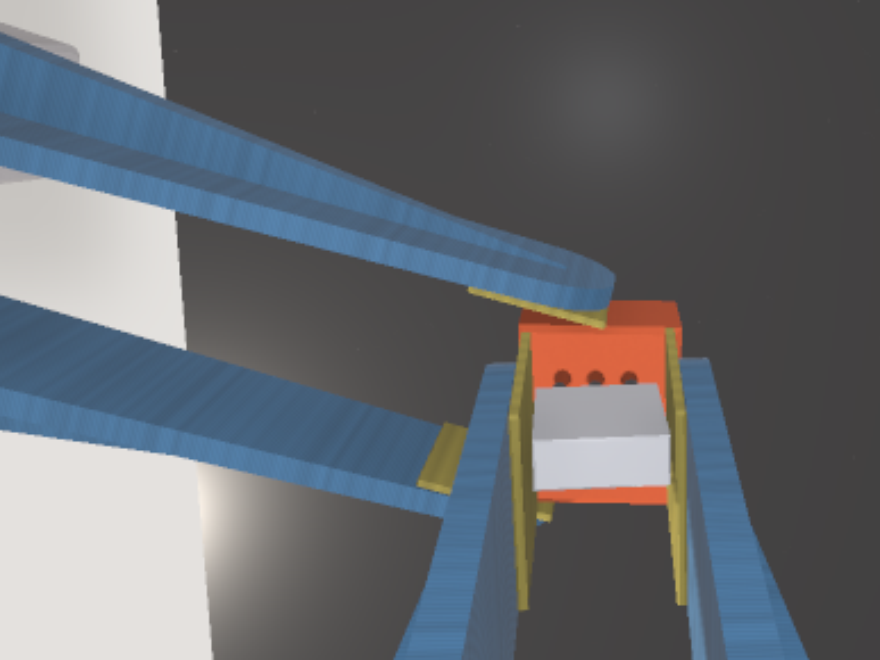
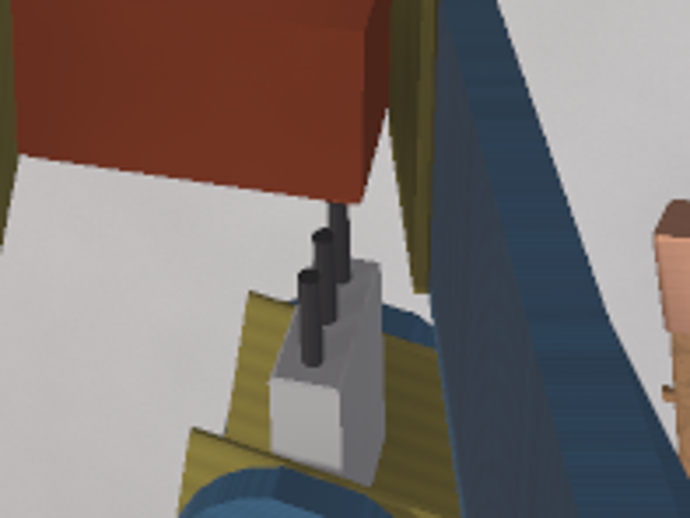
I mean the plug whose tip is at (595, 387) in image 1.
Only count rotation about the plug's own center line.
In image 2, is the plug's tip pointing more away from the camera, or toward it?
Toward
